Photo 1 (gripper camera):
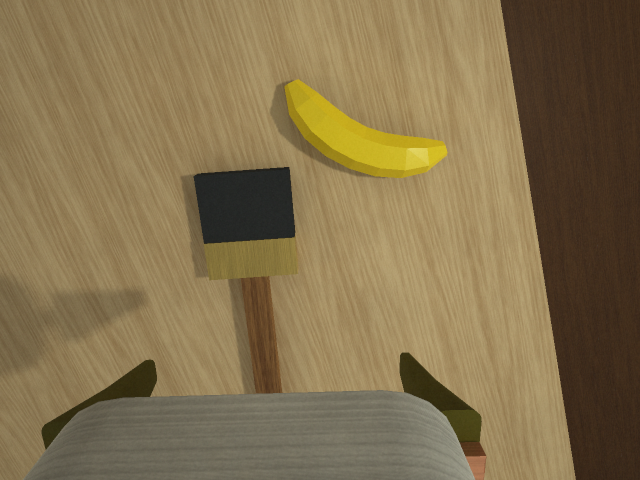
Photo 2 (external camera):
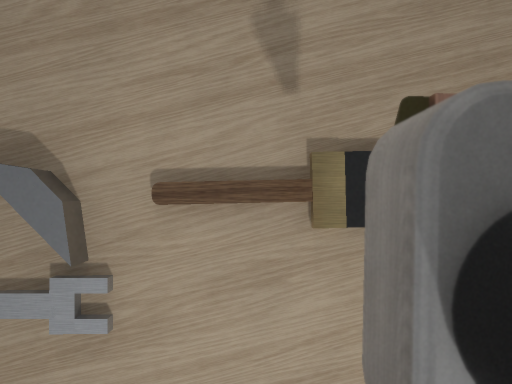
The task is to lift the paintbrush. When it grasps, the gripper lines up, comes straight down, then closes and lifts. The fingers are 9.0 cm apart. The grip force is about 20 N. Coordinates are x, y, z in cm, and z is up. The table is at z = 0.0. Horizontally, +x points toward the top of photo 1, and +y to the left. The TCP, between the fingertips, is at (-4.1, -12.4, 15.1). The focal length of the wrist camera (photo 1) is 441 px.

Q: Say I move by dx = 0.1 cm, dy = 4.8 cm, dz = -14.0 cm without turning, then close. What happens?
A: A finger hits the paintbrush on the way in.

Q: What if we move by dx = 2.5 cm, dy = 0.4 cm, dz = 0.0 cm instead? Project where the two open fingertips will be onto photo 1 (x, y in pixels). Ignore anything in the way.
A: (136, 307) and (391, 300)

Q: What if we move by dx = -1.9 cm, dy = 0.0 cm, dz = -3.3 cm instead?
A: (185, 364) and (384, 358)

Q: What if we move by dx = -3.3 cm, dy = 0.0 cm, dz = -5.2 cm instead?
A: (198, 367) and (377, 362)
